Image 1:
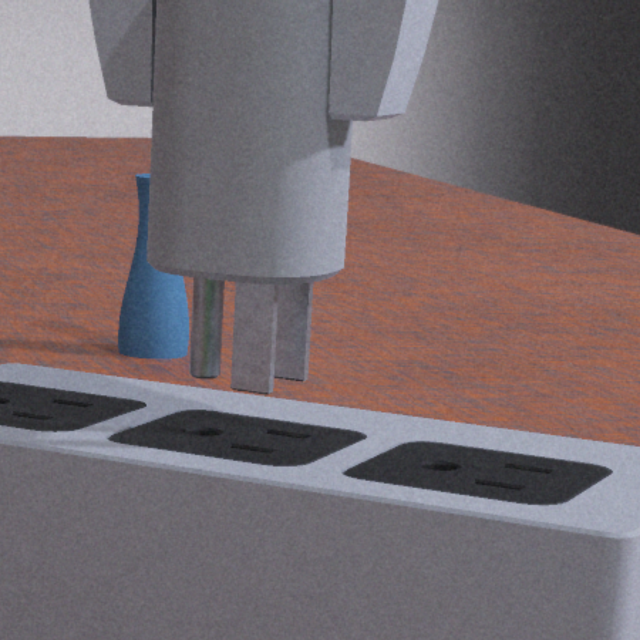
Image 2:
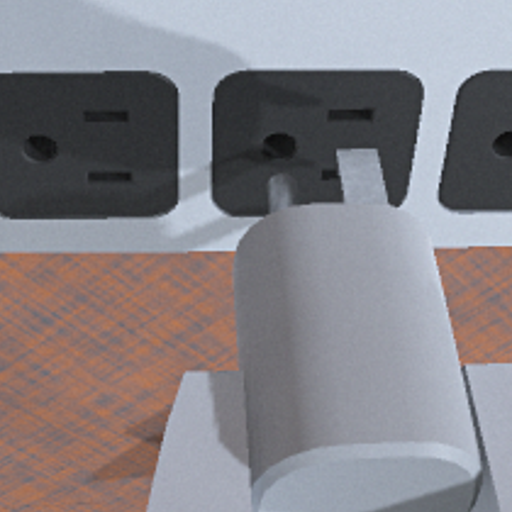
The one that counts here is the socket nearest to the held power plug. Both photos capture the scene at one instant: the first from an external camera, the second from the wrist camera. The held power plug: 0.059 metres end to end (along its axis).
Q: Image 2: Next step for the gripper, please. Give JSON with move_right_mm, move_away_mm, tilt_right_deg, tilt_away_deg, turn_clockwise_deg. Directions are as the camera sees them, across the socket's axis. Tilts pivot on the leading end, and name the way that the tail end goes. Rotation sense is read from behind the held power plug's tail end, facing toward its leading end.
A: {"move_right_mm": 0.2, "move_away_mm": 0.0, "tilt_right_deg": 0, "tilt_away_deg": 0, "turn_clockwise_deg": 0}
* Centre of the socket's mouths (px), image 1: (237, 436)
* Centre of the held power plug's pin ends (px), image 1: (239, 381)
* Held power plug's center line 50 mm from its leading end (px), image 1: (255, 46)
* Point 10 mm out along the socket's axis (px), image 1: (240, 372)
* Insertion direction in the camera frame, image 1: [-0.03, 0.97, 0.24]
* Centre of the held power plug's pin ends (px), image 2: (319, 182)
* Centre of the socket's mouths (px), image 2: (314, 147)
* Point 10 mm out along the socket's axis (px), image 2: (321, 188)
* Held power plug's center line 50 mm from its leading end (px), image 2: (358, 448)
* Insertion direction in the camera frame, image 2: [-0.01, -0.64, 0.76]
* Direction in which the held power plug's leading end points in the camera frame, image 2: [-0.01, -0.65, 0.76]
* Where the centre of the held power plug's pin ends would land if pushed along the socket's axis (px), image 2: (313, 147)
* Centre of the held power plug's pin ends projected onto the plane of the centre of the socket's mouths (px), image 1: (236, 436)
